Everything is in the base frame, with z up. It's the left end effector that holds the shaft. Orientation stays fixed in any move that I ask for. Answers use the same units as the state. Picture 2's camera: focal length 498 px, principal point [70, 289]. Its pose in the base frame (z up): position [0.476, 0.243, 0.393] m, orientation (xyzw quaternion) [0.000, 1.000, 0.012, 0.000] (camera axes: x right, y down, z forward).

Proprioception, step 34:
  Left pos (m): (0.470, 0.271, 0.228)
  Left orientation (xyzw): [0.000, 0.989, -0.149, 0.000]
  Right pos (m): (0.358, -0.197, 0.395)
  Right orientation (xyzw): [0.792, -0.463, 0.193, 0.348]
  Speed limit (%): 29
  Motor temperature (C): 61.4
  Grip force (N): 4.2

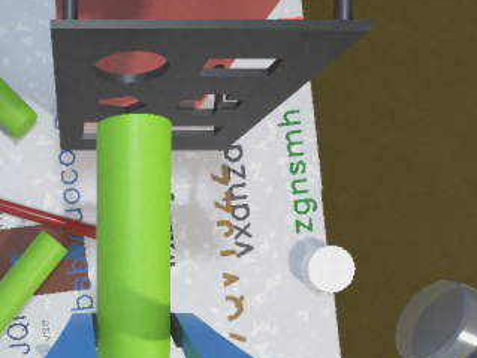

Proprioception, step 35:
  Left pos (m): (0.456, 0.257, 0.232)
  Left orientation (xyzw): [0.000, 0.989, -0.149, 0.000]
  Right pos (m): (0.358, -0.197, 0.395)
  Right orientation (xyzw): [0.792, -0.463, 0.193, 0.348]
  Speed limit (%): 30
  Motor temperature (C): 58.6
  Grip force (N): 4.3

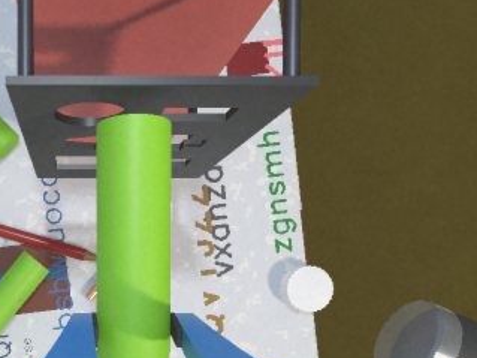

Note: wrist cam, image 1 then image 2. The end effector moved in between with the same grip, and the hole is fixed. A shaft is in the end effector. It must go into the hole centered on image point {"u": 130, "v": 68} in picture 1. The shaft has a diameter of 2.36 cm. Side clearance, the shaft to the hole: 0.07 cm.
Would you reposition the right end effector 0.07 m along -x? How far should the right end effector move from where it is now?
(-0.070, 0.000, 0.000)
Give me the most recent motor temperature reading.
58.6 C
